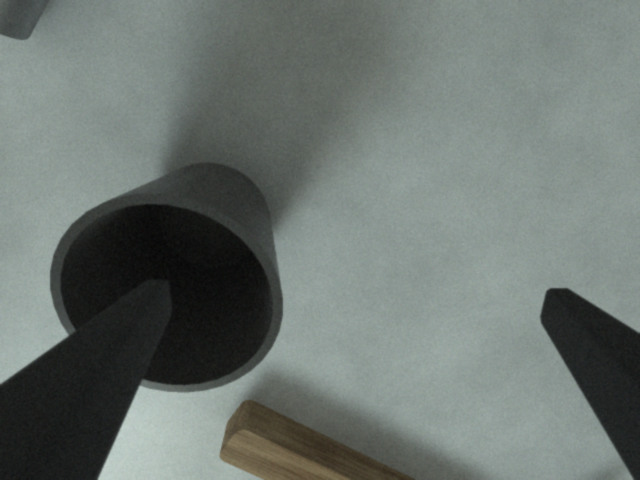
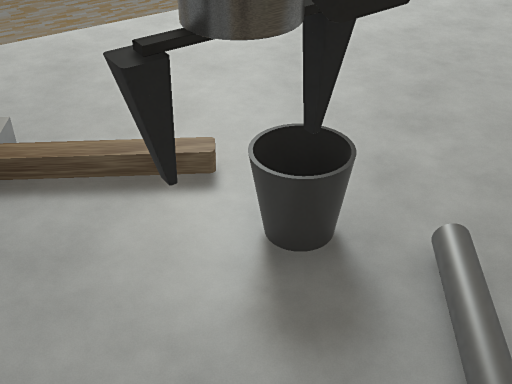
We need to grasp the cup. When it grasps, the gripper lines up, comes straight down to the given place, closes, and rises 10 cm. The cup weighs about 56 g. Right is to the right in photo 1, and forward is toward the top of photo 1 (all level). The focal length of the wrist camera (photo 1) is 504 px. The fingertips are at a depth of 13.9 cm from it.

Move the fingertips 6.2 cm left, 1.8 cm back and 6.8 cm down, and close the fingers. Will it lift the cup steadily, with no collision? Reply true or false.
true

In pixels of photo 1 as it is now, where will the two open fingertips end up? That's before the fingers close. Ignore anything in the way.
[74, 246] and [322, 252]
